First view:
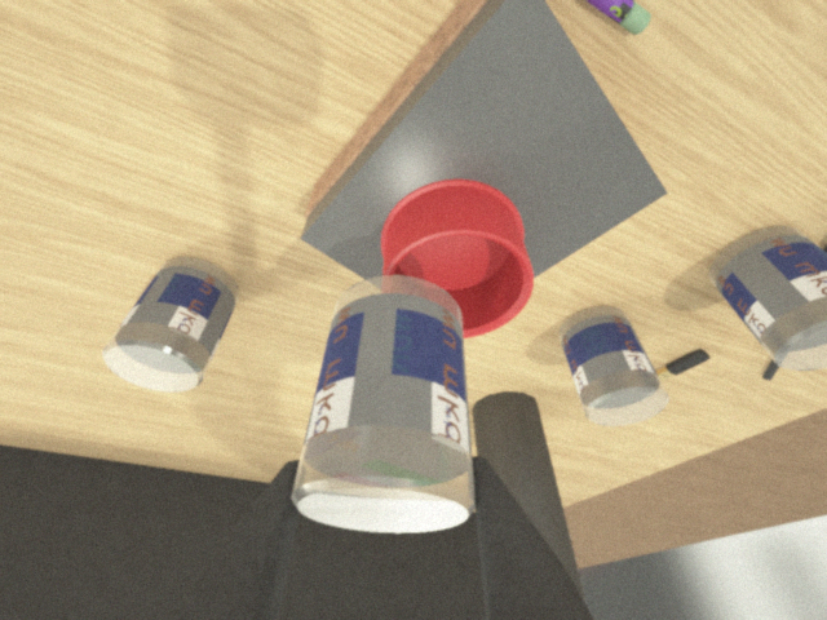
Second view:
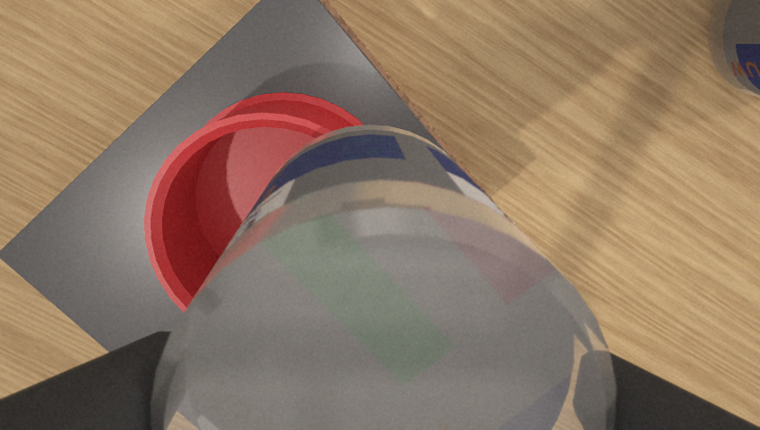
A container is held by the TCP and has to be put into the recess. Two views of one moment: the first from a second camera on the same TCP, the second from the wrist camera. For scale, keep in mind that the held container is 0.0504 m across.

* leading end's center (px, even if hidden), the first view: x=398, y=317
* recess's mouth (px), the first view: x=456, y=292
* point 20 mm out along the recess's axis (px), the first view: x=461, y=331
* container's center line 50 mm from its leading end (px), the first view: x=388, y=440
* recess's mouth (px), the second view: x=270, y=238
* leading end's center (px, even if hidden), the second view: x=370, y=234
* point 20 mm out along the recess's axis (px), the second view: x=253, y=270
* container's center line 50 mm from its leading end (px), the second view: x=380, y=345
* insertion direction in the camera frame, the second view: [-0.02, -0.29, 0.96]
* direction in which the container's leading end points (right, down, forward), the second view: [-0.06, -0.28, 0.96]
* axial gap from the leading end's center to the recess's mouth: 7.9 mm
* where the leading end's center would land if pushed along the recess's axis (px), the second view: x=370, y=224
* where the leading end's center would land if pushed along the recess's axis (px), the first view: x=398, y=303
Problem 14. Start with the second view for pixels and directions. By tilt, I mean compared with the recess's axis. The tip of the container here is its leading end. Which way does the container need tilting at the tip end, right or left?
Right
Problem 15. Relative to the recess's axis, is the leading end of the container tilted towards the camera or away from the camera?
away
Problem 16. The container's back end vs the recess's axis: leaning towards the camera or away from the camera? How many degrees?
towards, 2 degrees
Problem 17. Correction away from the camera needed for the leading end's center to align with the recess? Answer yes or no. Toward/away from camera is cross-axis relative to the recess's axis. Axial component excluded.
yes
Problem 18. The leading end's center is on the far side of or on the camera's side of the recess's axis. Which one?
camera's side
